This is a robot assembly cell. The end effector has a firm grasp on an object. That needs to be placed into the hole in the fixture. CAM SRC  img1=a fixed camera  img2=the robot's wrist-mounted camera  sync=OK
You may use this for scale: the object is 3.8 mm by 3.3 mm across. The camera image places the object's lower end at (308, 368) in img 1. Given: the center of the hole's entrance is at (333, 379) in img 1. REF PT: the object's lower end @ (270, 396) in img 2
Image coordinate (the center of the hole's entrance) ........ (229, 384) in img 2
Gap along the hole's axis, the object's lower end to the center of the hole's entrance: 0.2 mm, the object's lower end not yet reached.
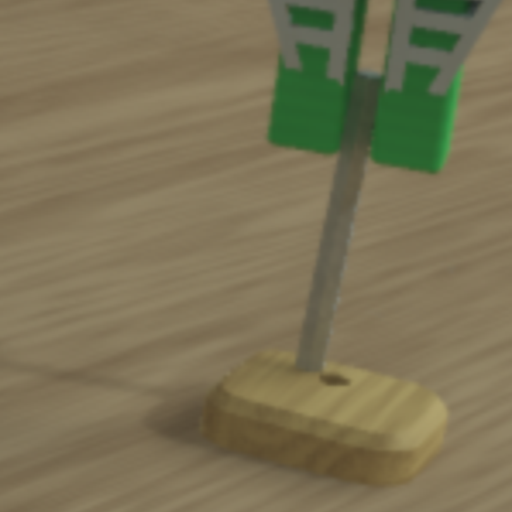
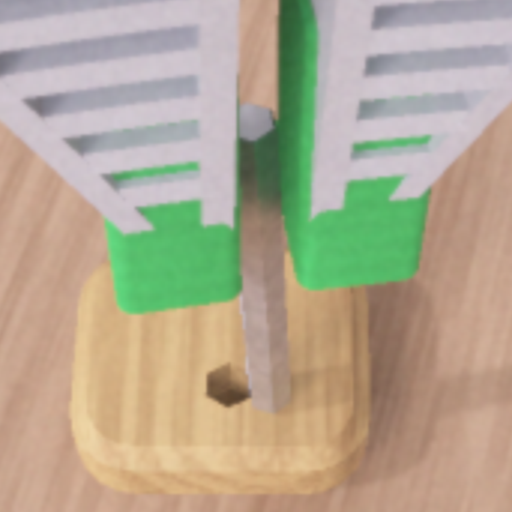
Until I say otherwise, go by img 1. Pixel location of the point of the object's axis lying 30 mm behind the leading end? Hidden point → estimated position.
(359, 128)

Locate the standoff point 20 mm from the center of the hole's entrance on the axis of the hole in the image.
(361, 219)

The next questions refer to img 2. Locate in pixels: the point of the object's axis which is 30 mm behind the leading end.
(254, 183)

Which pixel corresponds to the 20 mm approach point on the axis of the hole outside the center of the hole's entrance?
(222, 250)

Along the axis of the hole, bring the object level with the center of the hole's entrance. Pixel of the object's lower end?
(270, 397)

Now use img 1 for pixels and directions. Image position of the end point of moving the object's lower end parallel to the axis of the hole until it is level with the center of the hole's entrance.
(308, 369)

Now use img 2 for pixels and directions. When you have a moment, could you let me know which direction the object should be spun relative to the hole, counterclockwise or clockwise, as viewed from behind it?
Clockwise

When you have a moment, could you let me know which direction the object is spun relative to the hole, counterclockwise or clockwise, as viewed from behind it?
Counterclockwise

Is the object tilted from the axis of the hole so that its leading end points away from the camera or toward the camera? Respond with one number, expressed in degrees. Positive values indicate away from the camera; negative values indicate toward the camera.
+0.7

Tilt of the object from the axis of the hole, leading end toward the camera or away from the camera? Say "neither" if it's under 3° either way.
neither

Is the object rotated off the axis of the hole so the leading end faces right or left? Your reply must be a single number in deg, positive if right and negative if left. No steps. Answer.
+1.9

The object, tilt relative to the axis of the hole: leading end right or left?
right

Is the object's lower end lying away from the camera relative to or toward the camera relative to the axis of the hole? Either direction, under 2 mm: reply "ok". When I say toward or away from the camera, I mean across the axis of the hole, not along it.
ok
